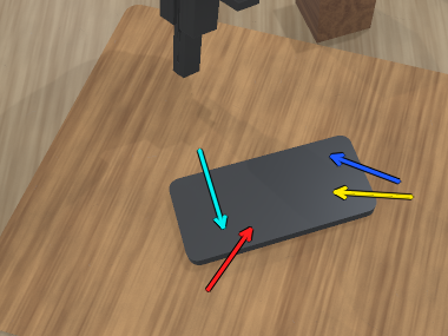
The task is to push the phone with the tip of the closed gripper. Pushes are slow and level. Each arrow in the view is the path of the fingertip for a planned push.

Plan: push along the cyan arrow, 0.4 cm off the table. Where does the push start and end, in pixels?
From (199, 150) to (223, 227)

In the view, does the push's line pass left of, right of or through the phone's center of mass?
Left of it

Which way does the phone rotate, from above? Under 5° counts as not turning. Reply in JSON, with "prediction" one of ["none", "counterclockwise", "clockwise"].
{"prediction": "counterclockwise"}
